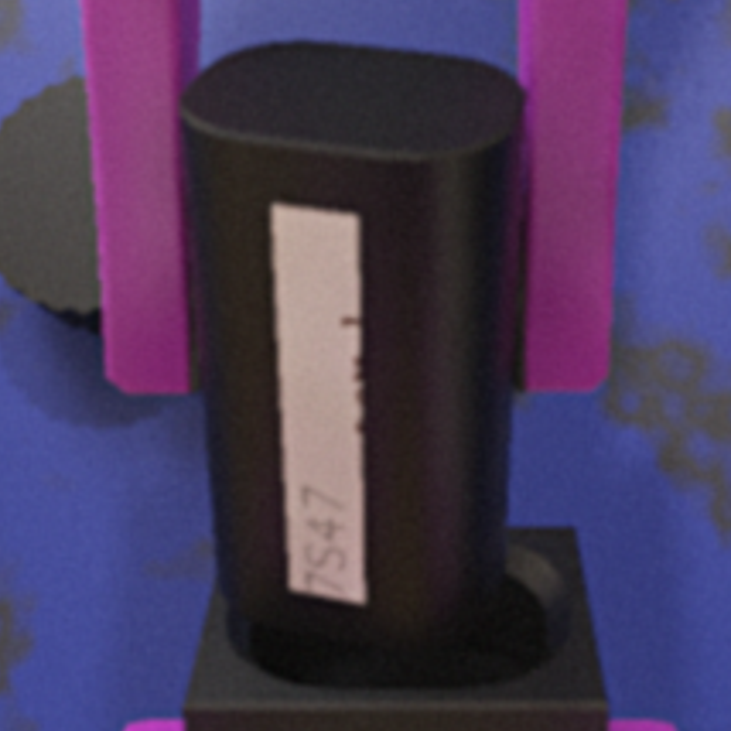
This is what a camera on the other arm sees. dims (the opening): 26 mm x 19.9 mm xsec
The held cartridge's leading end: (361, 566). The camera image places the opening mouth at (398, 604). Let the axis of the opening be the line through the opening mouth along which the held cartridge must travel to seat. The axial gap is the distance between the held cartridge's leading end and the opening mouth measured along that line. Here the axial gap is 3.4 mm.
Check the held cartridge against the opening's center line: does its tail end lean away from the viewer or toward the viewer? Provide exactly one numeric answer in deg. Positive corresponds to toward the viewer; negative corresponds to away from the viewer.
10.0
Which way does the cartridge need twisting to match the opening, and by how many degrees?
Counterclockwise, 14.8°
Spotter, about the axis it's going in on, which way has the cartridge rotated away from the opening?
Clockwise
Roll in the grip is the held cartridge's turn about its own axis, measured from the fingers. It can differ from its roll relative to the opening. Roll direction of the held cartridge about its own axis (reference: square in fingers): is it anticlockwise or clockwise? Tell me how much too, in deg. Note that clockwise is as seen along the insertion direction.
Clockwise, 14.8°
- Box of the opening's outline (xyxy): [248, 544, 548, 674]
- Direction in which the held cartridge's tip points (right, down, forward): [-0.01, 0.88, 0.48]
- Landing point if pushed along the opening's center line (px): (362, 600)
